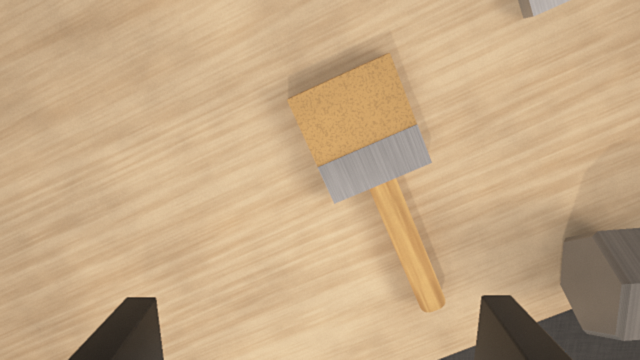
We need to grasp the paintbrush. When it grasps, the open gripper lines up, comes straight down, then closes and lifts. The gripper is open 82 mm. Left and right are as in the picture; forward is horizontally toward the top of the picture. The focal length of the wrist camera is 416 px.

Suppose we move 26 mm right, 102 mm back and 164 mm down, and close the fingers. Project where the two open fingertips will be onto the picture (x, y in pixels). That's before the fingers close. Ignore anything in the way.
(298, 314) and (414, 313)

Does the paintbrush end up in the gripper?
No
